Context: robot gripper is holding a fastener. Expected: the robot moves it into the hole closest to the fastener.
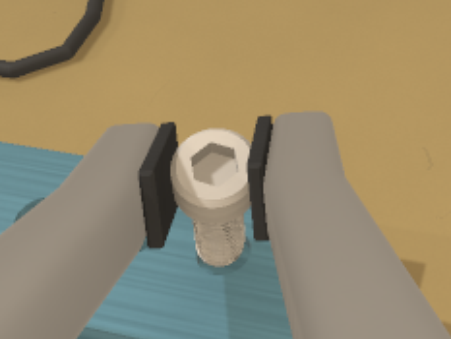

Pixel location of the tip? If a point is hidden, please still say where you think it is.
x=220, y=244
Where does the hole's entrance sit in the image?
x=223, y=251
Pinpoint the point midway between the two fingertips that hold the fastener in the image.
x=220, y=153
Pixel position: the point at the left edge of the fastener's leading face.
x=197, y=250
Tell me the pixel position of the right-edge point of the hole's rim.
x=250, y=244
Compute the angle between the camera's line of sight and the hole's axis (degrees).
39 deg
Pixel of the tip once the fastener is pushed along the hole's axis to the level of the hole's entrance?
x=223, y=256
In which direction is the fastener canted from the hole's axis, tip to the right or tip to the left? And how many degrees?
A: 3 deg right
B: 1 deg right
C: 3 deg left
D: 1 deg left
C
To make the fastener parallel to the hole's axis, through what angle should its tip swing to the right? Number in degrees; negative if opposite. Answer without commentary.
+3
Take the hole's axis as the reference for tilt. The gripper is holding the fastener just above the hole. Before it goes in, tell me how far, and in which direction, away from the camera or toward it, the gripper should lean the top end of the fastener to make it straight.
16 degrees, away from the camera
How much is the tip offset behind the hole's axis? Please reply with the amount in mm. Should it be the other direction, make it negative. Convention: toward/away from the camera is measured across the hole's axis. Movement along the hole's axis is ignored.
-0.9
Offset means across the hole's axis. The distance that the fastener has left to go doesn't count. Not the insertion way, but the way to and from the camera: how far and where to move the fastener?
0.9 mm farther from the camera
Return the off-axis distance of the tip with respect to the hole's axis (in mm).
0.9 mm
